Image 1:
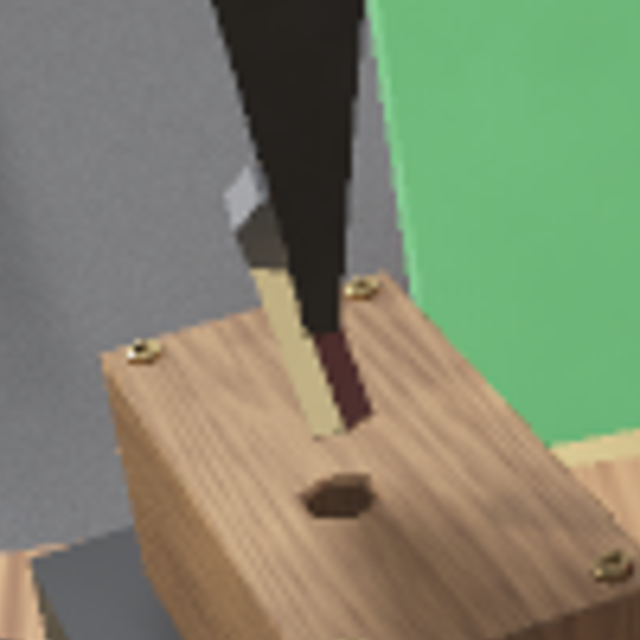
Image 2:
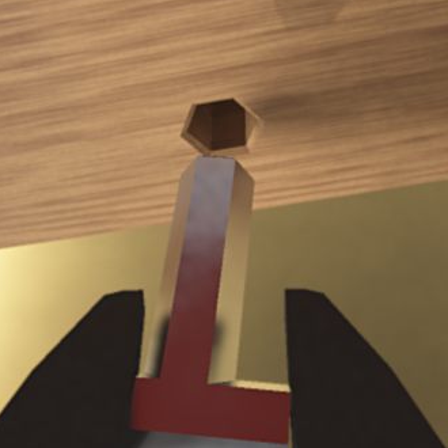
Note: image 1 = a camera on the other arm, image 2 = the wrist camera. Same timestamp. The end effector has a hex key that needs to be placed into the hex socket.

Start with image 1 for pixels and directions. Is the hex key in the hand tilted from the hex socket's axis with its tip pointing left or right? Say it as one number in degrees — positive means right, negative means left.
10
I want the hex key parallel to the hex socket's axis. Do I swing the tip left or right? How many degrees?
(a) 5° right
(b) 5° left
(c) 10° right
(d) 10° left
d
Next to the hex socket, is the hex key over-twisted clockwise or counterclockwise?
clockwise
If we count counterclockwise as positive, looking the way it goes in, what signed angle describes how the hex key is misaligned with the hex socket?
-11°
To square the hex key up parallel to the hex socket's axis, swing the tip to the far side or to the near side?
Far side
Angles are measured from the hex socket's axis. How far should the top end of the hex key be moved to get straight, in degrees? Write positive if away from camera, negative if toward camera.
-6°
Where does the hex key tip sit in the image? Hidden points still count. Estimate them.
(342, 421)
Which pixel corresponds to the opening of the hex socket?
(341, 496)
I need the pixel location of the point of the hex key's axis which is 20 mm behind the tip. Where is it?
(292, 284)
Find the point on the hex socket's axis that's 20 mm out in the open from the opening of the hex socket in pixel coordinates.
(318, 362)
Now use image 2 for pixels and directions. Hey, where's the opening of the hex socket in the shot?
(221, 129)
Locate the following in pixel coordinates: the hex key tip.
(218, 174)
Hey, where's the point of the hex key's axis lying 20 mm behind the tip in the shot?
(196, 323)
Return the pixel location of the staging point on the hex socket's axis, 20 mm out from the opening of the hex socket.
(220, 240)
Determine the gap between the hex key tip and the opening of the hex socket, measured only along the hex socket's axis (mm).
11
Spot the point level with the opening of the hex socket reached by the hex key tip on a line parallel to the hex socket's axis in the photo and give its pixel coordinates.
(219, 119)
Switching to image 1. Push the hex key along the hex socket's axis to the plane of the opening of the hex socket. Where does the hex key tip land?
(353, 492)
